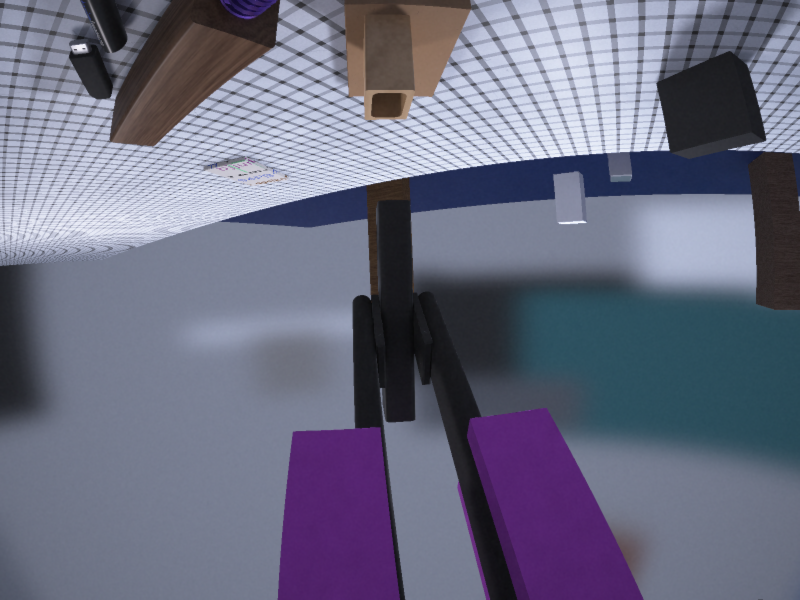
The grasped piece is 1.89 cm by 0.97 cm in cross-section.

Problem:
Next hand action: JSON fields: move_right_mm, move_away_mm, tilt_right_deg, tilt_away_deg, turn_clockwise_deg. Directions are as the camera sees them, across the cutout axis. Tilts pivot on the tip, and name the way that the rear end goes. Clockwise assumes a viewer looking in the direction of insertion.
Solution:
{"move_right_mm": -0.1, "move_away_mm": 0.5, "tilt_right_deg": 1, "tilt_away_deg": 0, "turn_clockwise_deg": 0}
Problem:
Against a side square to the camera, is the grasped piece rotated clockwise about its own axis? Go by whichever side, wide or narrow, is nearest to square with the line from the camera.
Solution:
yes
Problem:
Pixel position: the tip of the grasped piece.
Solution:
(391, 205)
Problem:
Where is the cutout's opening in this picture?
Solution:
(387, 105)
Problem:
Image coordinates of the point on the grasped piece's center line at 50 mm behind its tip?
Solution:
(396, 361)
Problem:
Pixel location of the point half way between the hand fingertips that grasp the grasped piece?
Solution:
(394, 313)
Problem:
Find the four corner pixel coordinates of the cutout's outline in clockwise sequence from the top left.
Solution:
(372, 93), (407, 93), (401, 117), (370, 117)
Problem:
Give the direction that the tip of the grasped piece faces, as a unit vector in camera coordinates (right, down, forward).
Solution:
[-0.03, -1.00, -0.08]
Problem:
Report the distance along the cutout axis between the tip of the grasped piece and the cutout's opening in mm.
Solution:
35.0 mm
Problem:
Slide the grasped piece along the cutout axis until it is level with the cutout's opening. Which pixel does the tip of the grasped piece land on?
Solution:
(388, 105)
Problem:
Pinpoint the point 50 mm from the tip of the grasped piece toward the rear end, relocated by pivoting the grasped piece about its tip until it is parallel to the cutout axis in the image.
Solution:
(398, 361)
